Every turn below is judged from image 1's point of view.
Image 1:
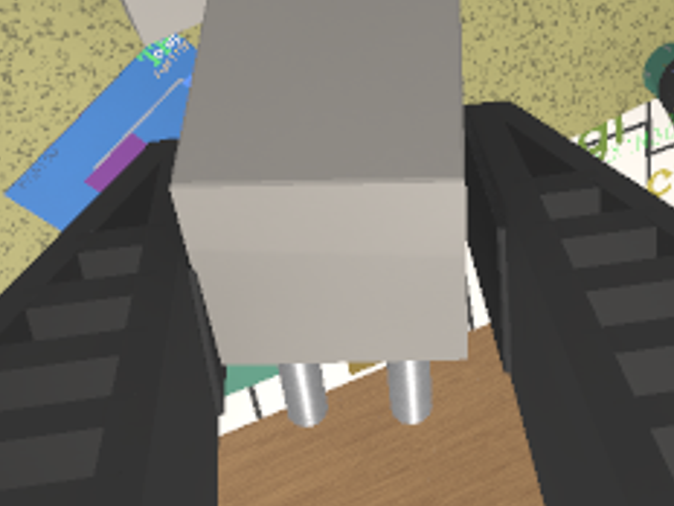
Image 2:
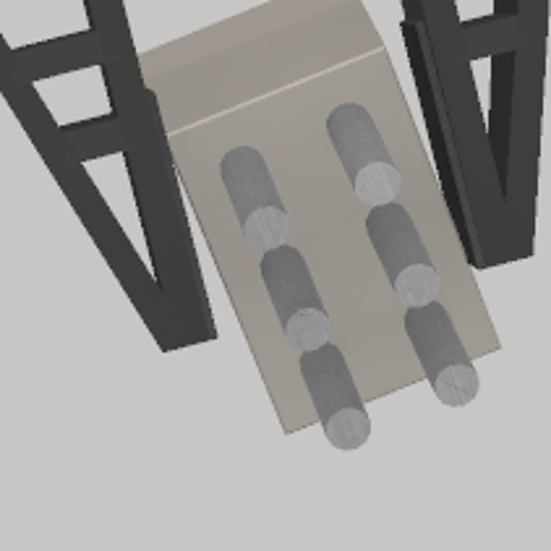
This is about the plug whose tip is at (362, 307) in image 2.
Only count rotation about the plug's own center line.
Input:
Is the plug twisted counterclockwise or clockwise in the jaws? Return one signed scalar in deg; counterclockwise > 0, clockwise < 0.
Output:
-8

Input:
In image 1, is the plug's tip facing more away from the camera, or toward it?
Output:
away
